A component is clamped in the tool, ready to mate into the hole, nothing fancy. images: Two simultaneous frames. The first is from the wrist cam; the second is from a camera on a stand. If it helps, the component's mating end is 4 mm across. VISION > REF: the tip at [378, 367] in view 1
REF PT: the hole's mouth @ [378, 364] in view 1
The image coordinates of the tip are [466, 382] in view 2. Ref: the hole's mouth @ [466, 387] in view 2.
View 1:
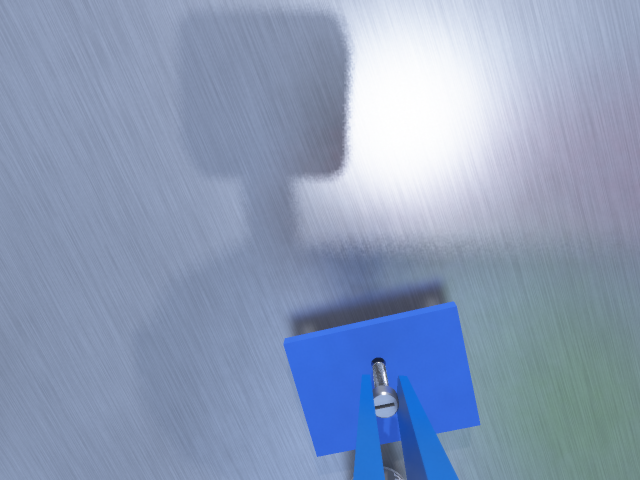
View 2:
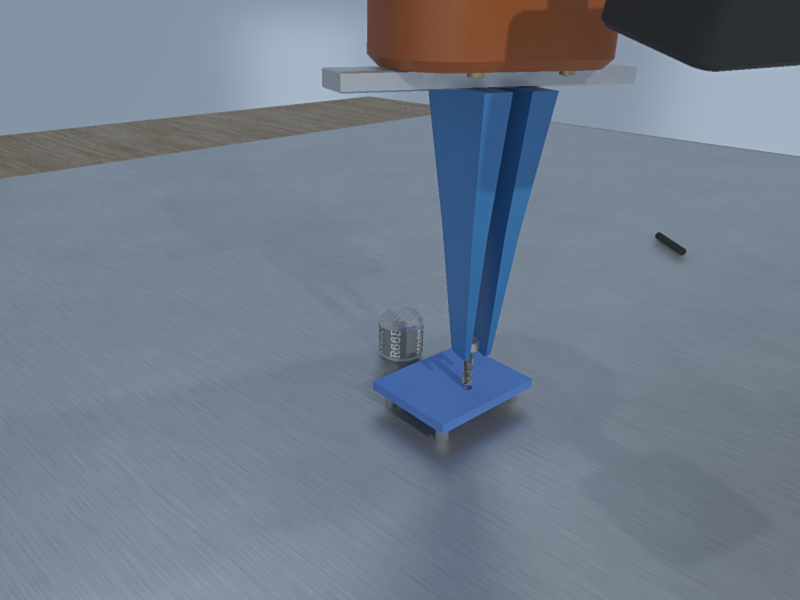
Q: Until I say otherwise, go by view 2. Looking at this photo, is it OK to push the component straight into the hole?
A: Yes. It's lined up and straight, so slide it straight in.
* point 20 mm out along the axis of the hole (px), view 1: [384, 402]
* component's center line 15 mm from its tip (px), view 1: [383, 396]
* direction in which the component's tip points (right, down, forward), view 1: [0.03, -0.25, 0.97]
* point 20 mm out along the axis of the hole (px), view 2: [469, 343]
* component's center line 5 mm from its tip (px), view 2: [467, 372]
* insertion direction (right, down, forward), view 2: [-0.02, 0.92, 0.40]
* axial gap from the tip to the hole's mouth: 2 mm
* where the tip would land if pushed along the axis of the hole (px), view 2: [466, 387]
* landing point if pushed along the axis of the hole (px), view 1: [378, 364]
